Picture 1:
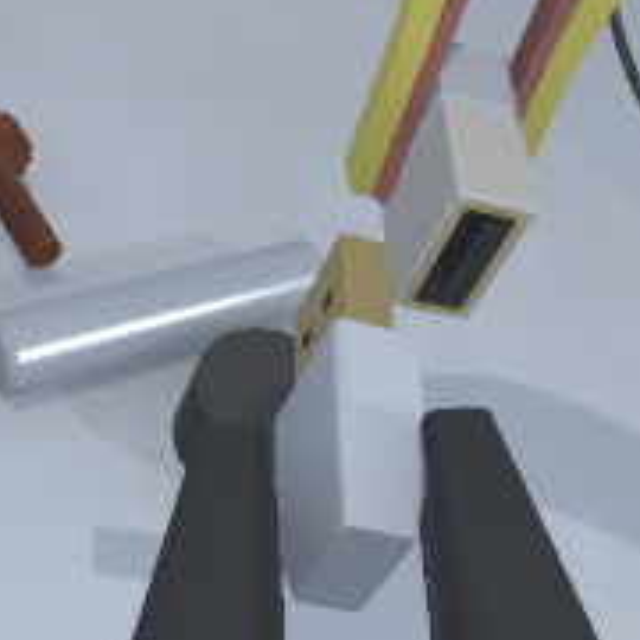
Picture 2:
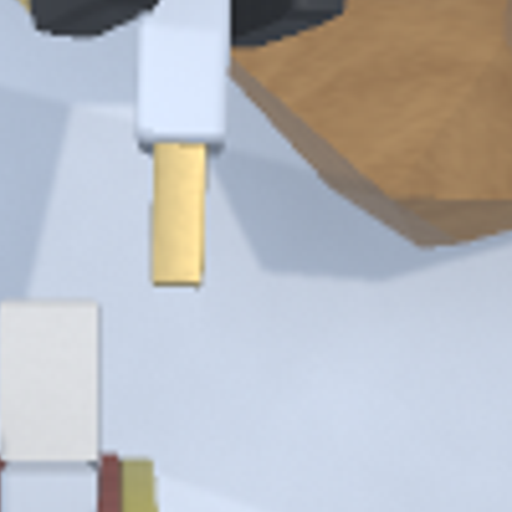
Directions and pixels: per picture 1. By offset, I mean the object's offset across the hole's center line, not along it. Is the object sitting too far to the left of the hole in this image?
Yes
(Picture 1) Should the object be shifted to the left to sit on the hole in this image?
No
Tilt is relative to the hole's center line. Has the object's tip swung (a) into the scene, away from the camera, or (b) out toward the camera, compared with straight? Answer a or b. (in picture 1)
a
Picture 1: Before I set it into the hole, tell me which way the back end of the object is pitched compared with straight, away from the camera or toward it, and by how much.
Toward the camera by 2°
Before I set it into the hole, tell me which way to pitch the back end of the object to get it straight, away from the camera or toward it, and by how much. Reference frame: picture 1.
Away from the camera by 2°
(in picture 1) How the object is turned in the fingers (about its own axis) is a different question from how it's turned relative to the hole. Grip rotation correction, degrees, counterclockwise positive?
+25°
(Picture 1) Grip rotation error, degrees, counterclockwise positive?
-25°
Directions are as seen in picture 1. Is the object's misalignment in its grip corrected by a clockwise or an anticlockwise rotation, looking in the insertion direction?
Anticlockwise
